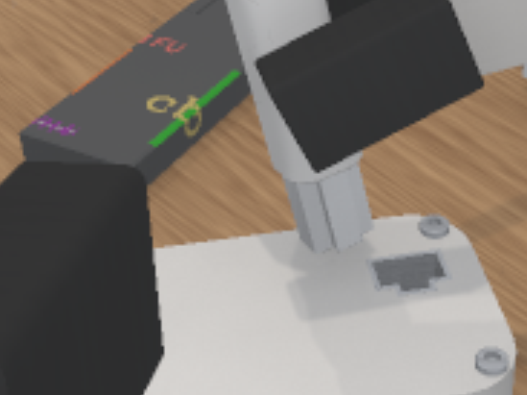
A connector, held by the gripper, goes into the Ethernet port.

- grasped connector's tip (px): (337, 235)
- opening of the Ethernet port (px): (408, 269)
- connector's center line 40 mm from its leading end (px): (282, 25)
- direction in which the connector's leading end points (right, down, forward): [0.14, 0.83, 0.54]
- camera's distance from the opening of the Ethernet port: 22.5 cm
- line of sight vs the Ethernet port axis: 50°
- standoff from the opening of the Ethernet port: 3 mm
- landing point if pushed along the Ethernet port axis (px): (338, 250)
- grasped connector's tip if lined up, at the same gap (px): (409, 254)
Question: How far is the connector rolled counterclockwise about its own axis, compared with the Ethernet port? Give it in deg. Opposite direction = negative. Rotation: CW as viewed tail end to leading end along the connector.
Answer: 16
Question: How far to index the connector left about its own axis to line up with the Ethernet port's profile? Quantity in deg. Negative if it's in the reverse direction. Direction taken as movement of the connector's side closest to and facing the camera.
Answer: 16
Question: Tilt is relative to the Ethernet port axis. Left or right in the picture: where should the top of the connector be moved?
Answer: Right
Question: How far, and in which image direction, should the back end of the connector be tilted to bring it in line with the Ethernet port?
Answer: 12° to the right
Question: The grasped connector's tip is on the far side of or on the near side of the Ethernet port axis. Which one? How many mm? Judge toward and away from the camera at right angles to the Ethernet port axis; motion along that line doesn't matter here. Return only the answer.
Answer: far side, 5 mm
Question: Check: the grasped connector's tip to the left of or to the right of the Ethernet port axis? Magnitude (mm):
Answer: left, 13 mm
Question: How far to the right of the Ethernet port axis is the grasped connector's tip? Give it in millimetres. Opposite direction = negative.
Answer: -13
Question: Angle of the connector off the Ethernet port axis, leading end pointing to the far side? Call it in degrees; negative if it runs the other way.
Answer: -8
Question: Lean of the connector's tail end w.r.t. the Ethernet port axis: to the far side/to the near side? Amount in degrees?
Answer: far side, 8°
